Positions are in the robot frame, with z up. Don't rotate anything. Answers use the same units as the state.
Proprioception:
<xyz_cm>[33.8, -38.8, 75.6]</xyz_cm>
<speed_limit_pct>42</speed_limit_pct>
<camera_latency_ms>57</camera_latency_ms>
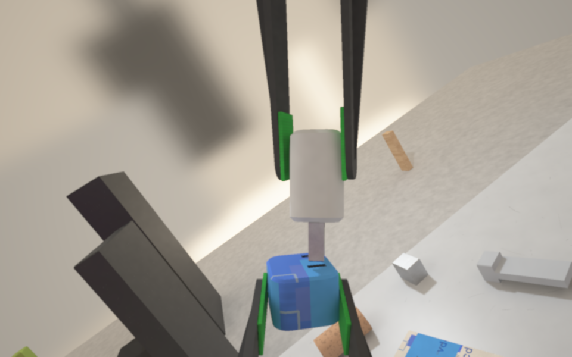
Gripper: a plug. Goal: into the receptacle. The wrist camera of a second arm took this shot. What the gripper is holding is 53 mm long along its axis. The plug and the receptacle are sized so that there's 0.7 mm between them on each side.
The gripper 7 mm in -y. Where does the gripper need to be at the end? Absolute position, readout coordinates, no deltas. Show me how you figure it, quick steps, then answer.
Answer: Now at [33.8, -38.8, 75.6]
Move by [0.0, -0.7, 0.0]
x: 33.8 + 0.0 = 33.8
y: -38.8 - 0.7 = -39.5
z: 75.6 + 0.0 = 75.6
Answer: [33.8, -39.5, 75.6]
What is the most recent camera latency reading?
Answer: 57 ms
